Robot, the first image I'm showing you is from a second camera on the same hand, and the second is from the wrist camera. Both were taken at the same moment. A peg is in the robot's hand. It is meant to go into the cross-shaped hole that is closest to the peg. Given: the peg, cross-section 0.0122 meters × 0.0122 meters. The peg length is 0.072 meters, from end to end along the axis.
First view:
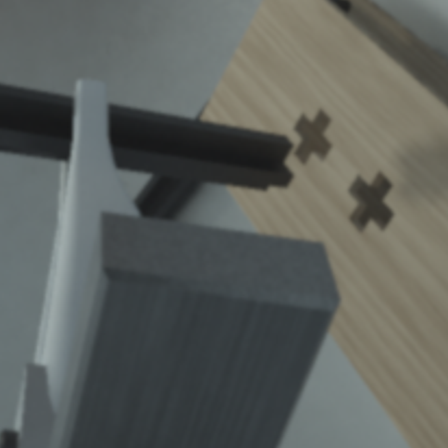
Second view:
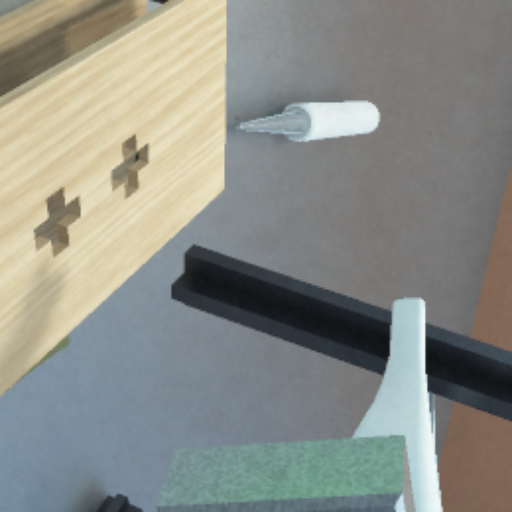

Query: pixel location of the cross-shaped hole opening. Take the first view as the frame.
(370, 202)

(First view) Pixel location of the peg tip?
(276, 163)

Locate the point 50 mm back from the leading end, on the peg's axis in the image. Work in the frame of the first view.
(66, 128)

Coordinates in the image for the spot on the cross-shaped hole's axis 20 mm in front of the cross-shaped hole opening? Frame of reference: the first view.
(300, 191)

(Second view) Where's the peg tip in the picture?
(188, 274)

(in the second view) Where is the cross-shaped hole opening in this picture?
(58, 222)

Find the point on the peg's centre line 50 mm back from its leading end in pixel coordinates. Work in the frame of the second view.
(433, 359)

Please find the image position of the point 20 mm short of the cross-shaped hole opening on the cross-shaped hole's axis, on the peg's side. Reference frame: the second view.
(147, 253)

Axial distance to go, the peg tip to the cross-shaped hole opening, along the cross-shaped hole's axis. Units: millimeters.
27.2 mm

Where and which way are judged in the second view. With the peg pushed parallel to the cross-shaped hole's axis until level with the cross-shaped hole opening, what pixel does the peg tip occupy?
(69, 233)

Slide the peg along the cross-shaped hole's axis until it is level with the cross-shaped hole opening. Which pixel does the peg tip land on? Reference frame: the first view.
(372, 179)

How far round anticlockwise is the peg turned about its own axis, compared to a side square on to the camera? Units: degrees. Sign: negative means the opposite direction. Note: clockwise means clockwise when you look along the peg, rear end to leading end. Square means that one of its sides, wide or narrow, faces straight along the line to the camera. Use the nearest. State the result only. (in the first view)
-32

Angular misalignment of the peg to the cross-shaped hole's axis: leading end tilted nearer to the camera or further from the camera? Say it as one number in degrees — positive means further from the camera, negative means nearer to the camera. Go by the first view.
0

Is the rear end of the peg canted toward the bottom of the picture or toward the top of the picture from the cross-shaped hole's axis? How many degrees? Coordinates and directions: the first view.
0 degrees
